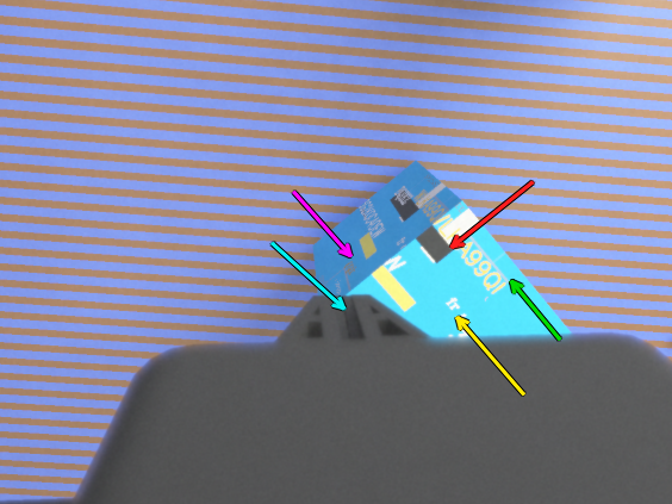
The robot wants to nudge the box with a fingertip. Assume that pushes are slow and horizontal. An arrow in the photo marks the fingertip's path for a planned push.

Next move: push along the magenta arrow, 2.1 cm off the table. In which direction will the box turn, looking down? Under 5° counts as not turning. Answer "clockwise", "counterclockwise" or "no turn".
counterclockwise
